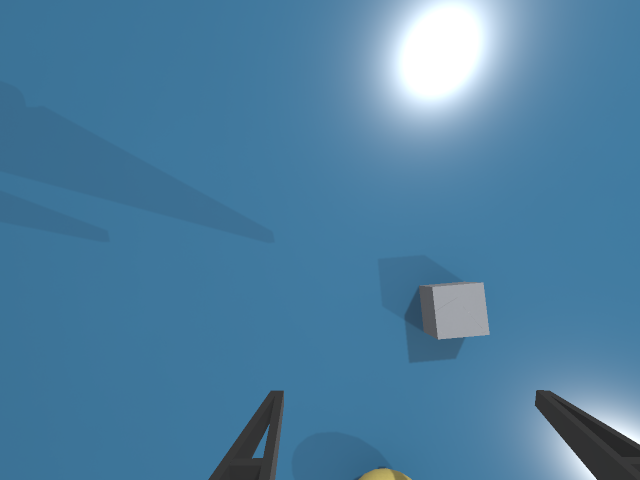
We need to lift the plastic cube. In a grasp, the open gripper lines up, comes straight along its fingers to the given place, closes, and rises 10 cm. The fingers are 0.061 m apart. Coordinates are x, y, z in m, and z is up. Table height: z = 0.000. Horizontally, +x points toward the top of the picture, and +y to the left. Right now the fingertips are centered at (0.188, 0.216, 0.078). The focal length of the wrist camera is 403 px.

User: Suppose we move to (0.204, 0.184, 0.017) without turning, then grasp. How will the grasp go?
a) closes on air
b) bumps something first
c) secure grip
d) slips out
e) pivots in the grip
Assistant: c

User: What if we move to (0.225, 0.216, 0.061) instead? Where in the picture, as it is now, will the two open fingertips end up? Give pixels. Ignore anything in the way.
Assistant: (289, 248) and (498, 249)
